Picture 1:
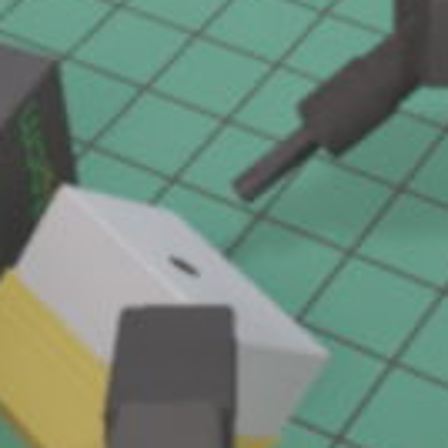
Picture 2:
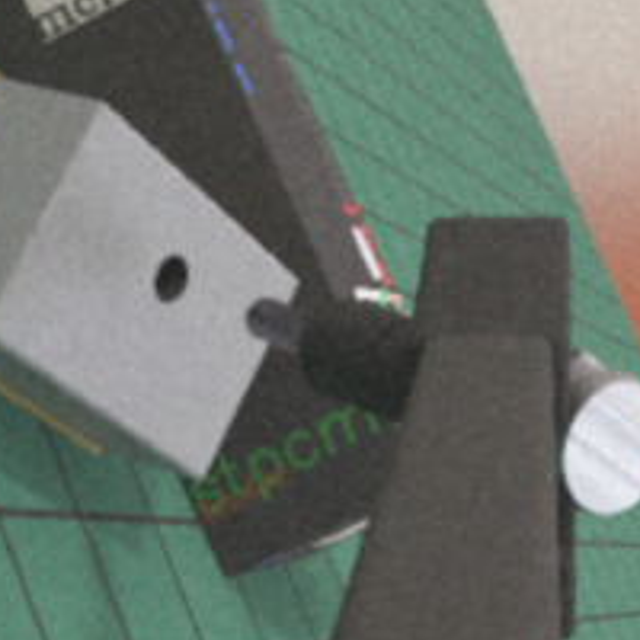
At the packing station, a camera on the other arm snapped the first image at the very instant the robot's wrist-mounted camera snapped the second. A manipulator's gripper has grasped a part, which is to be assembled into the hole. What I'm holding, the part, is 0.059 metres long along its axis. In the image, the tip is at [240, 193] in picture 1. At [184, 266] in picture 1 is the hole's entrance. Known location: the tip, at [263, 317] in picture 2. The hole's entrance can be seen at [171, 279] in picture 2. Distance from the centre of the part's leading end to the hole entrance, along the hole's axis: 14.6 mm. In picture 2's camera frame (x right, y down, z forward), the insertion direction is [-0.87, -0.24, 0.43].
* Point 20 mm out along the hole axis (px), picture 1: [248, 158]
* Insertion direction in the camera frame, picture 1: [-0.52, 0.79, 0.32]
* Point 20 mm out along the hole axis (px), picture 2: [312, 318]
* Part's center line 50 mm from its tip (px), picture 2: [550, 423]
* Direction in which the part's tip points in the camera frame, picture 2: [-0.67, -0.21, 0.71]
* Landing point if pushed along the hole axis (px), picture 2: [160, 288]
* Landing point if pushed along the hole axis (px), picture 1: [194, 270]
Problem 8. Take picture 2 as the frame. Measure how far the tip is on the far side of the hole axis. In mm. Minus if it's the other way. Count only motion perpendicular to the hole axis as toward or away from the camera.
-1
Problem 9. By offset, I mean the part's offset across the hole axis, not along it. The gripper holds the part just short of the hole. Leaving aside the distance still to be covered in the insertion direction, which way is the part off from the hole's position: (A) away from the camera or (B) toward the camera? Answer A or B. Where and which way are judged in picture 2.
B
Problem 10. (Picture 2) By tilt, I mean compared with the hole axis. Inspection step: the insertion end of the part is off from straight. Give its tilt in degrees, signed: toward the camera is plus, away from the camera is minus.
-20°
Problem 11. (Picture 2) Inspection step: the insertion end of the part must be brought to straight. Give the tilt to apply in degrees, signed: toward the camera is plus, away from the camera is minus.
20°
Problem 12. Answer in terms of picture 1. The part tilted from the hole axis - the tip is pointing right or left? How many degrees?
Left, 19°
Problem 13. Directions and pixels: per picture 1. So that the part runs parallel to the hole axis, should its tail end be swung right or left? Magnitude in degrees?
Left, 19°
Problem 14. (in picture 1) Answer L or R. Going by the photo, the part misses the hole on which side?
R
